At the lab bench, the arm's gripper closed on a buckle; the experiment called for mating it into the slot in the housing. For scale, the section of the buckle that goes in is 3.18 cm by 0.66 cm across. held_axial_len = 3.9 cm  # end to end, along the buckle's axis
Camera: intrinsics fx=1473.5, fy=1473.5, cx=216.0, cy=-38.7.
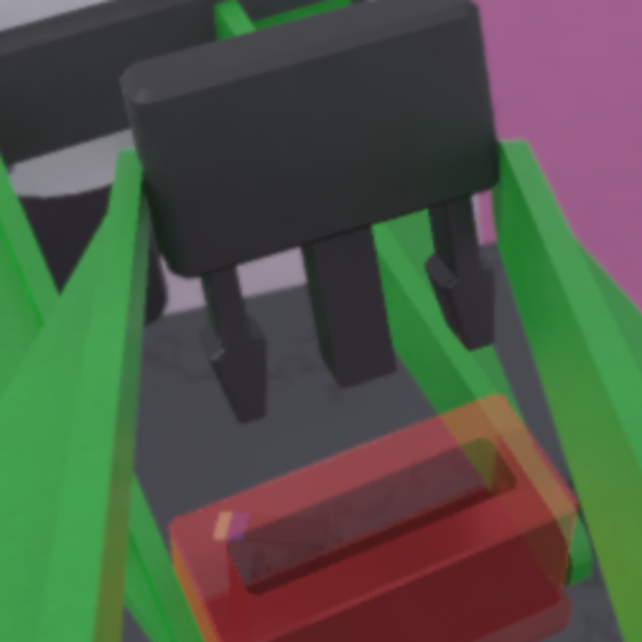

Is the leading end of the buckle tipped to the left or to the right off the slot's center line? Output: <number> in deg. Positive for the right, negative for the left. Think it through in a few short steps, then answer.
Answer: Leading end at (359, 367)
30 mm back along its center line: (312, 112)
If it were straight, that would be at (364, 163)
The difference has a component of 56.1 px to the left
At about 10.35 px/mm, that's 56.1 / 10.35 = 5.4 mm
Its rear end leans asin(5.4 / 30) = 10° that way, so its leading end points to the right
Answer: 10
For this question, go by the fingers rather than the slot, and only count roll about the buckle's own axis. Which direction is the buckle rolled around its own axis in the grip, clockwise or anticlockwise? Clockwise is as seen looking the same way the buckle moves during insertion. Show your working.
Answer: Across its leading end, its midline runs from (231, 408) to (482, 328)
Square in the fingers, that would run from (226, 389) to (492, 346)
So it's rolled about 14° anticlockwise
Answer: anticlockwise
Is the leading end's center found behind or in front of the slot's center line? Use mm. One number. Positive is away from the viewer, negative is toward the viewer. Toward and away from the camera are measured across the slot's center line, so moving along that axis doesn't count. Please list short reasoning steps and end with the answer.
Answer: Leading end at (359, 367), slot at (374, 513)
Gap along the axis ≈ 15.0 mm
Pushed straight in, it lands at (356, 453)
Its miss has a component of 58.4 px away from the viewer
Scale that way ≈ 7.96 px/mm
Offset = 58.4 / 7.96 = 7.3 mm
Answer: 7.3
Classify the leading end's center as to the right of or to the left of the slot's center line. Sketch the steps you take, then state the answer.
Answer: Leading end at (359, 367), slot at (374, 513)
Gap along the axis ≈ 15.0 mm
Pushed straight in, it lands at (356, 453)
Its miss has a component of 19.5 px to the left
Scale that way ≈ 9.14 px/mm
Offset = 19.5 / 9.14 = 2.1 mm
Answer: left
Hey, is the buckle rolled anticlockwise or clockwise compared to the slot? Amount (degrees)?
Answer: 6° clockwise
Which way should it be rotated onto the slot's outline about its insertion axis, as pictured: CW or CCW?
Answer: CCW
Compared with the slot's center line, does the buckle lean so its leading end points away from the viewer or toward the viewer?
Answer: toward
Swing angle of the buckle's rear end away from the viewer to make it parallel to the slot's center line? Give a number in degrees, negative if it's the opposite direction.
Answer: -17
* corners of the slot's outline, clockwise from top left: (222, 540), (487, 434), (521, 486), (250, 599)
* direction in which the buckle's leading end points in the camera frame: [0.18, 0.93, 0.31]
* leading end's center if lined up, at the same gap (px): (377, 427)
